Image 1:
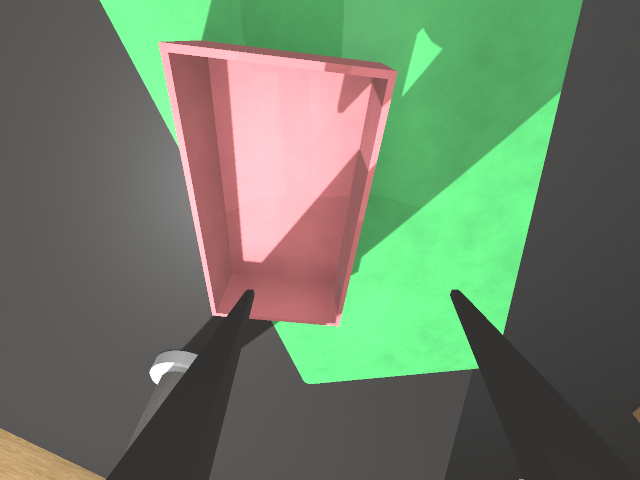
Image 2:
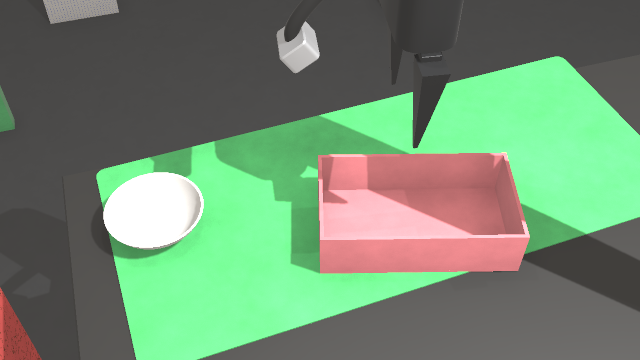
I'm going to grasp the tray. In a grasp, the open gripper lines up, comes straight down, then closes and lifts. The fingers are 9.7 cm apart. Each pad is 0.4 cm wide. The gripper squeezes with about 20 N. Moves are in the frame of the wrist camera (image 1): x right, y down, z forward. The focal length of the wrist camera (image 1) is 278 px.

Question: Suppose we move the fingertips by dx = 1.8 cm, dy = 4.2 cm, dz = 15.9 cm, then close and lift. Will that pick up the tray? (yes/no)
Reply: no

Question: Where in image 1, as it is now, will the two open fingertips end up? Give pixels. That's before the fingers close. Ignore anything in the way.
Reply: (305, 303) and (396, 303)
